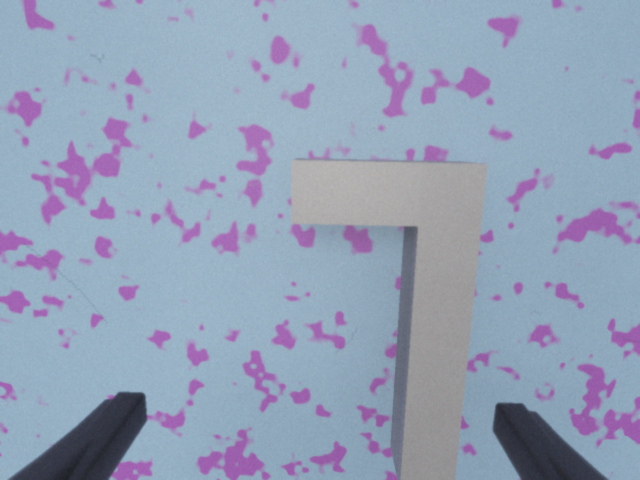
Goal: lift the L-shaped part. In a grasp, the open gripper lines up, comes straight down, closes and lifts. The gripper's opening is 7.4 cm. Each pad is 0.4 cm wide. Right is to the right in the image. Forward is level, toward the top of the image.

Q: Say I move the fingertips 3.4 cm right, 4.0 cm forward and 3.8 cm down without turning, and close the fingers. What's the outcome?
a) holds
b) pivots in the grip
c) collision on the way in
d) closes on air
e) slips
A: c

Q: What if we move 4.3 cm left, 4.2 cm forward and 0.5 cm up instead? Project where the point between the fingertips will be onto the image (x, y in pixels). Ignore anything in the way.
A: (83, 221)

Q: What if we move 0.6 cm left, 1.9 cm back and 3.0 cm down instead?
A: (299, 407)

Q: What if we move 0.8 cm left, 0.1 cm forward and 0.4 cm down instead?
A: (284, 394)
